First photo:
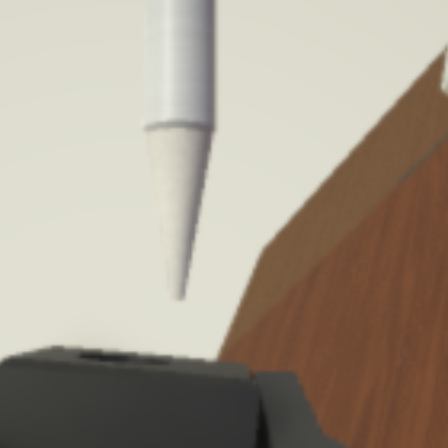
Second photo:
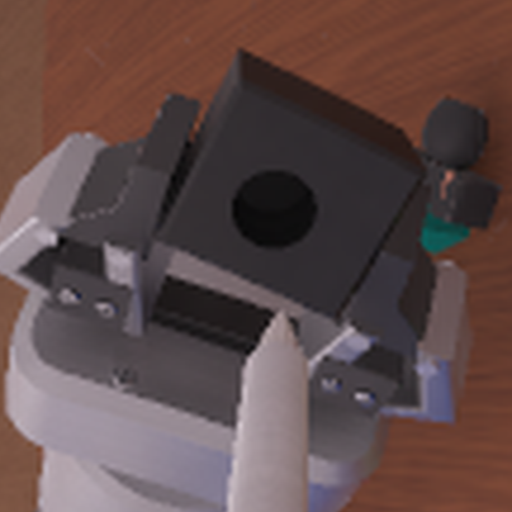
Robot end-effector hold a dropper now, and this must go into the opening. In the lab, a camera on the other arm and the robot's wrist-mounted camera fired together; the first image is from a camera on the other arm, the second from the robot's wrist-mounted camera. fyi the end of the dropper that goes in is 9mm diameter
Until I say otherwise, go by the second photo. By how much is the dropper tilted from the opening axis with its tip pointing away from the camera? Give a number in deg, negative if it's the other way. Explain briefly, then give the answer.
Tip at (280,316)
50 mm back along its center line: (271,449)
If it were straight, that would be at (292,459)
The difference has a component of 11.0 px toward the camera
At about 6.28 px/mm, that's 11.0 / 6.28 = 1.8 mm
Its back end leans asin(1.8 / 50) = 2° that way, so its tip points away from the camera
=> 2
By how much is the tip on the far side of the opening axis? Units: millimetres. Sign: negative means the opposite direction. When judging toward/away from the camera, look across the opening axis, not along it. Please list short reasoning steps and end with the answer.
The second photo: tip at (280,316), opening at (274,210)
The first photo: tip at (177,301), opening at (122,359)
Let g be the gap along the axis, d the offset away from the second photo's camera, and s the offset to the right in the second photo
s ≈ -0.5 mm
In the second photo it looks 19.0 mm out along the axis: 0.3 g + 0.95 d = 19.0
In the first photo it looks 8.4 mm out along the axis: 1.0 g - 0.07 d + 0.03 s = 8.4
Solving: g = 9.6 mm, d = 17.0 mm
=> 17.0
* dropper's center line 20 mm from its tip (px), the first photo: (179,155)
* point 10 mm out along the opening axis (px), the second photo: (276,227)
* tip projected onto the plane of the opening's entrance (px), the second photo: (279,295)
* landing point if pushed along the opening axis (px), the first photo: (170,372)
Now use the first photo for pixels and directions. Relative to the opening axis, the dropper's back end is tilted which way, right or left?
left
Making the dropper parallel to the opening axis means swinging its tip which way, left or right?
left
